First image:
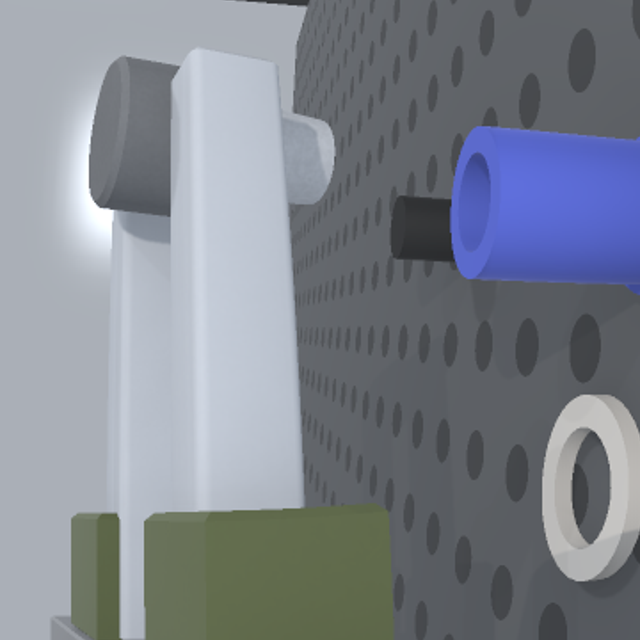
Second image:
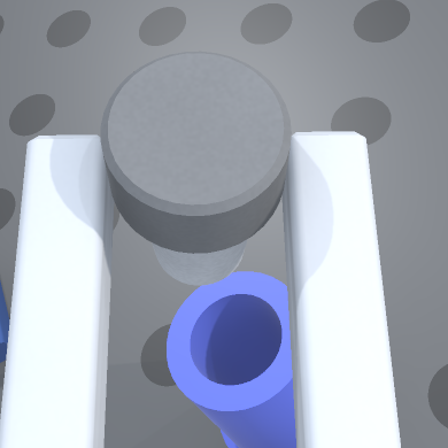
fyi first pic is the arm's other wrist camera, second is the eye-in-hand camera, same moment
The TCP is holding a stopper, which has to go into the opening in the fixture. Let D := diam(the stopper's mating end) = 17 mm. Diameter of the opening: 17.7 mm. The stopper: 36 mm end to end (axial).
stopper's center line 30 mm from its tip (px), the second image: [196, 150]
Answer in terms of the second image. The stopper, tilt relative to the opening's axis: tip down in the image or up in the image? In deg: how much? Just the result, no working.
up, 6.1 degrees
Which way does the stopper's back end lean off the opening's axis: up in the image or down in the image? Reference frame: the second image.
down
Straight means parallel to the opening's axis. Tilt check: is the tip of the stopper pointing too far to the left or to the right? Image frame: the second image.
left
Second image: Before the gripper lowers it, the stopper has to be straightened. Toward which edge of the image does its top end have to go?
Left
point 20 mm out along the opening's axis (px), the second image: [198, 291]
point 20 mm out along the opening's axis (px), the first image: [364, 194]
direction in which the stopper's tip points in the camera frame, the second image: [0.00, 0.49, 0.87]
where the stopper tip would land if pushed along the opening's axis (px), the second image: [252, 317]
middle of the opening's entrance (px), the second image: [235, 338]
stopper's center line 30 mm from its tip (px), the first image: [143, 136]
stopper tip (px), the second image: [199, 242]
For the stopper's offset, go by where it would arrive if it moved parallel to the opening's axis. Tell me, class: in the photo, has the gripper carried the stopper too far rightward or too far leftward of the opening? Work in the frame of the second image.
It has carried it too far rightward.
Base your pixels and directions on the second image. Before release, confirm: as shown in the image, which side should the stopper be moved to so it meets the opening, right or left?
Left
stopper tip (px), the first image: [314, 162]
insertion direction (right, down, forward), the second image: [0.33, 0.54, 0.77]
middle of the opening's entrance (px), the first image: [473, 202]
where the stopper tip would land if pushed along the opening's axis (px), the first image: [478, 175]
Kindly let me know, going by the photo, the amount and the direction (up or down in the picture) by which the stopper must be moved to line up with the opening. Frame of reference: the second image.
Down, 4 mm
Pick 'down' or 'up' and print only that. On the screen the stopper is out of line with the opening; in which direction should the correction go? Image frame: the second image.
down
